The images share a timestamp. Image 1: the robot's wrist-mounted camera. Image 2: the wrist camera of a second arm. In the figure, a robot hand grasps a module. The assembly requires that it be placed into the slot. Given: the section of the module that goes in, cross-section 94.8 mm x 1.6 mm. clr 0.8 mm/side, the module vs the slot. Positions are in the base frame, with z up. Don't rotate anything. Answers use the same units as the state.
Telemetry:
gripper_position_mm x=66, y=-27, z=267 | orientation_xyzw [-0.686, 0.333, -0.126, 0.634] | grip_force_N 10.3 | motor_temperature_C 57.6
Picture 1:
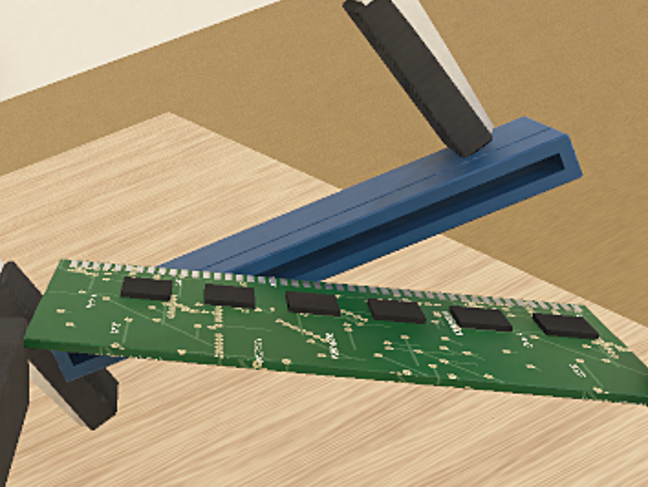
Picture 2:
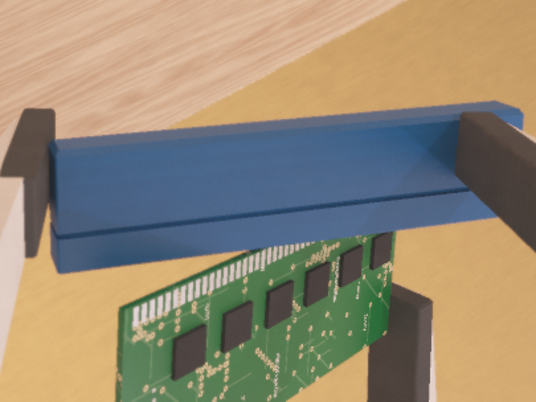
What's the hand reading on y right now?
-27 mm

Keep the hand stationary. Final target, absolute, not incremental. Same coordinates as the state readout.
x=66, y=-27, z=267
